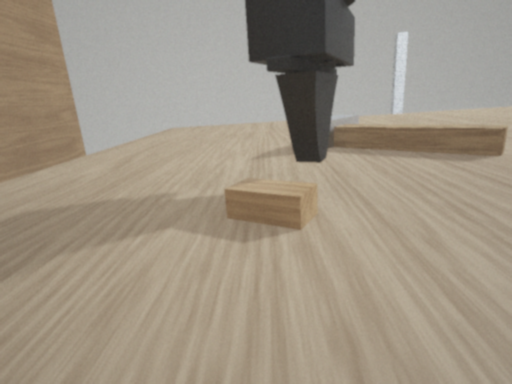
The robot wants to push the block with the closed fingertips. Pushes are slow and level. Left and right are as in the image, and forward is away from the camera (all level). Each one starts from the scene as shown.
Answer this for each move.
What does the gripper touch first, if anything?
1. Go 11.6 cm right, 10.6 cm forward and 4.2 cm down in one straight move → The table
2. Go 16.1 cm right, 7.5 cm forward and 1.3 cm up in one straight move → Nothing
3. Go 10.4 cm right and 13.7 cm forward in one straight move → The hammer
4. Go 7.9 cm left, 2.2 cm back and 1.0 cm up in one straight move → Nothing
